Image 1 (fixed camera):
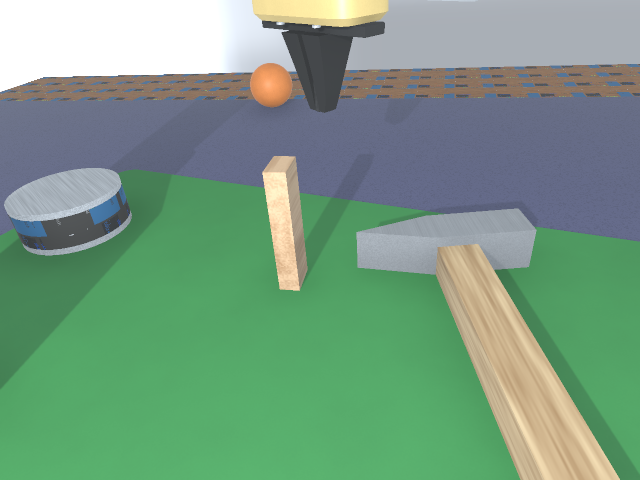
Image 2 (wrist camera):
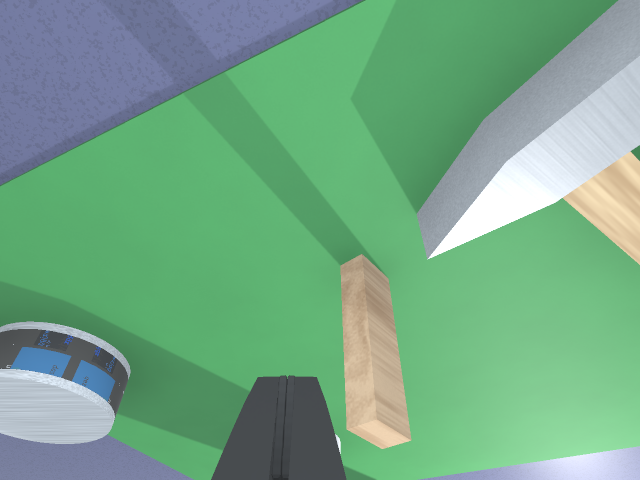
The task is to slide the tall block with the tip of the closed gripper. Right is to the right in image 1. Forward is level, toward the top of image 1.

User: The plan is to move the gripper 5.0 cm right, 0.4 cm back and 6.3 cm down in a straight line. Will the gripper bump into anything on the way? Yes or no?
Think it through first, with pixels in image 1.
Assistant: Path of the gripper's tip: [323, 109] to [398, 193]
Height above the table: 9.3 cm to 2.9 cm
Nothing is in the way.
Answer: No
